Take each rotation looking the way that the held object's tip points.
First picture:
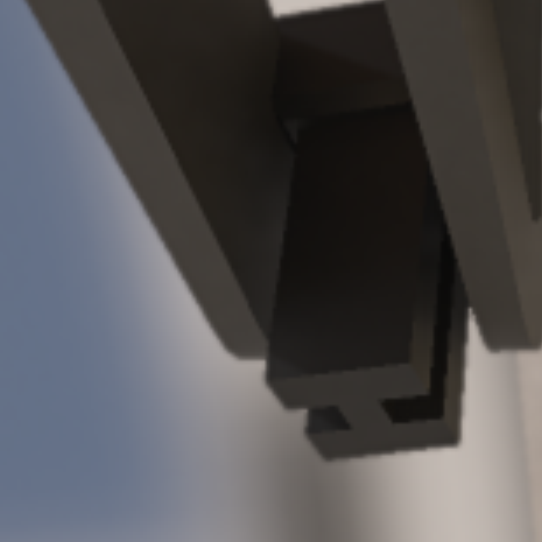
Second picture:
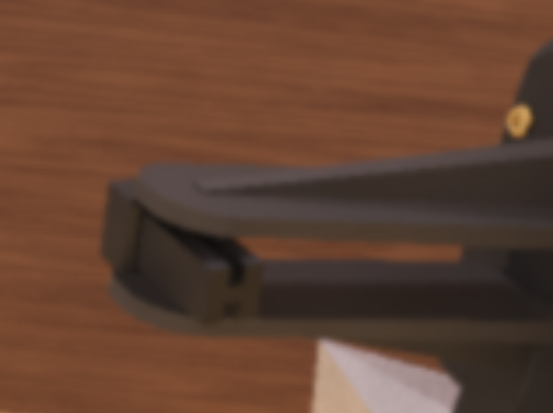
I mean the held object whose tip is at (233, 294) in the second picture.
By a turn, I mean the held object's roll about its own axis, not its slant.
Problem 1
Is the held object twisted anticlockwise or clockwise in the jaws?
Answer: Clockwise
